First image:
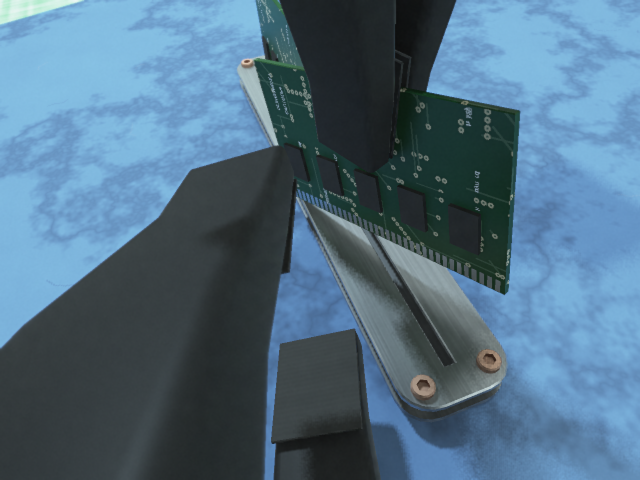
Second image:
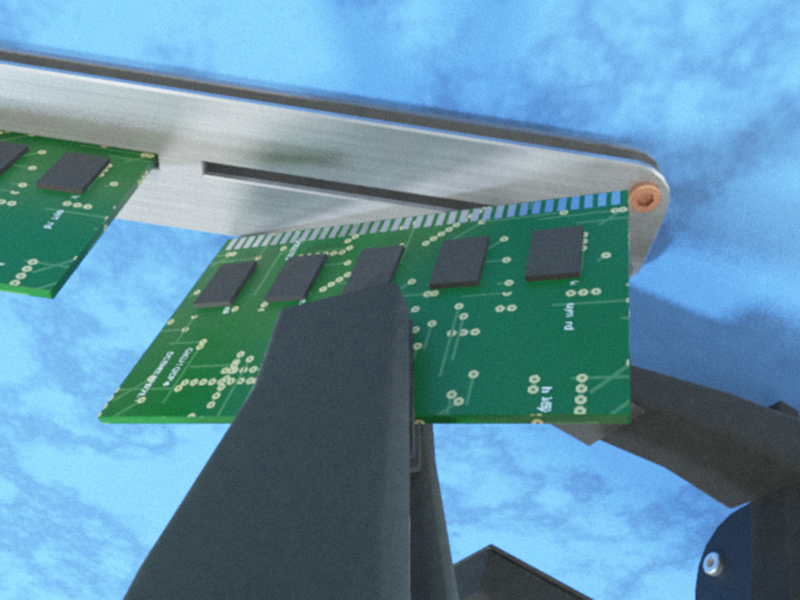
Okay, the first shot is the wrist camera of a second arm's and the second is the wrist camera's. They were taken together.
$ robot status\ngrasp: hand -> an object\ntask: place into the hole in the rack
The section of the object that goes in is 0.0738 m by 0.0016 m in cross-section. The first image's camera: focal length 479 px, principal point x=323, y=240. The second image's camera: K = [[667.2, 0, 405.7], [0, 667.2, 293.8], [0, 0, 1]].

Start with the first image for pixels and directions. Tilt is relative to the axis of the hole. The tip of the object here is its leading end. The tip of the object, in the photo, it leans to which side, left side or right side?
right
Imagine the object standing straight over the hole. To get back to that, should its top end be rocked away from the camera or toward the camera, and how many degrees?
Toward the camera, 7 degrees.
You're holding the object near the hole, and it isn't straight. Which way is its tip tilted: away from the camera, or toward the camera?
toward
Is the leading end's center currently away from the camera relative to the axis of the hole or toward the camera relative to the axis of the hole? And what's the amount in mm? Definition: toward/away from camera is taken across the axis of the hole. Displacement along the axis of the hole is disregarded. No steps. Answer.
0 mm
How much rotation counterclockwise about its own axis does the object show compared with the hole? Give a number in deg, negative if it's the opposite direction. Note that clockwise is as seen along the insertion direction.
25
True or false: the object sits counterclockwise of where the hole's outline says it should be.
True.
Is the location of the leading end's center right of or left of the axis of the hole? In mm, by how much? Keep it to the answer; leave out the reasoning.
0 mm
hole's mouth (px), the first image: x=381, y=251
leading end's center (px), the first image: x=381, y=235
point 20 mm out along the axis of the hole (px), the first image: x=383, y=200
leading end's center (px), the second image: x=405, y=220
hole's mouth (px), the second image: x=409, y=200
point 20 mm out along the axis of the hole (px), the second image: x=401, y=265
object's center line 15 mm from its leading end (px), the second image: x=383, y=274
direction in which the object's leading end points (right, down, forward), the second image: [0.24, -0.65, 0.72]
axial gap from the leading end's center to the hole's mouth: 7 mm
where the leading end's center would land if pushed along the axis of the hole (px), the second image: x=408, y=200
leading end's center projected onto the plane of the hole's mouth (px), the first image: x=381, y=251
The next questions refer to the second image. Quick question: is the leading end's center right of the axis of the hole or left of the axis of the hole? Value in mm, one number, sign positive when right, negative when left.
0
